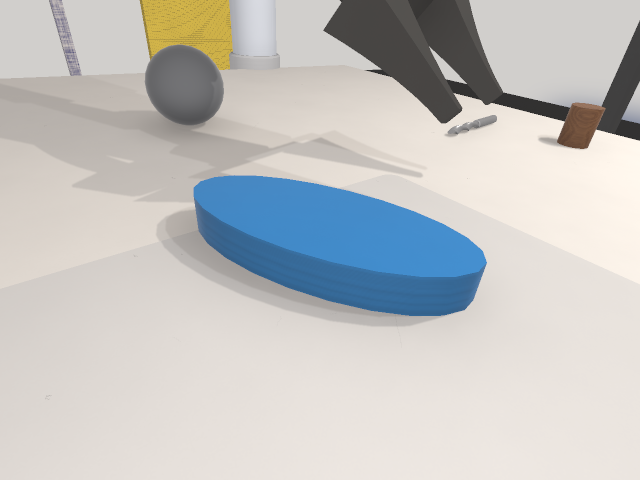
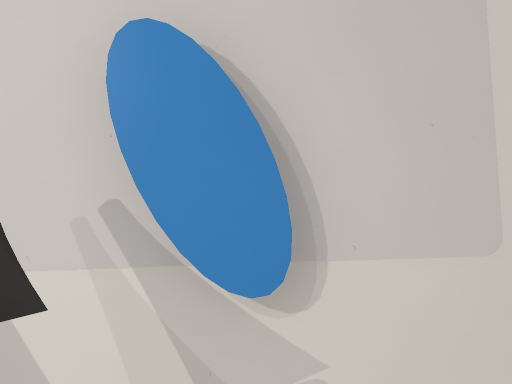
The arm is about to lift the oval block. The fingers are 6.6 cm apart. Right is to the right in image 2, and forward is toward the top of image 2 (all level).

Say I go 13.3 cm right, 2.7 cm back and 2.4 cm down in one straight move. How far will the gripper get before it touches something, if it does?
All the way
